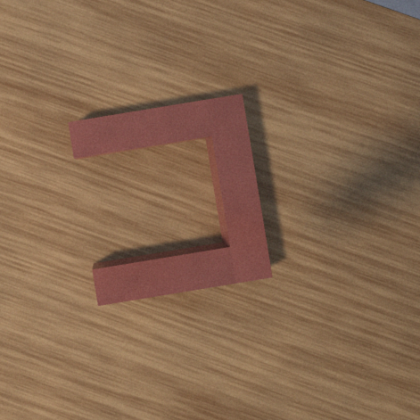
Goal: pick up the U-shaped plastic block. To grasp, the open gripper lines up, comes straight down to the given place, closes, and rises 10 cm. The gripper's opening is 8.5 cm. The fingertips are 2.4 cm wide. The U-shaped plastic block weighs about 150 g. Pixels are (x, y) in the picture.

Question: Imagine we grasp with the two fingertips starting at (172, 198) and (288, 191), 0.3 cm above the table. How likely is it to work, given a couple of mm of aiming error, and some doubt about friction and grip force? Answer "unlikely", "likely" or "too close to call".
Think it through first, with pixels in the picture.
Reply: Way in: clear.
The fingers overlap it by 1.7 cm from their tips.
Width at the pads: 2.7 cm
Once gripped, the pads press on it head-on.
Weight: about 150 g
Center of mass: (184, 196), 3.8 cm horizontally from the middle of where it's gripped
The pads can hold that.
Answer: likely
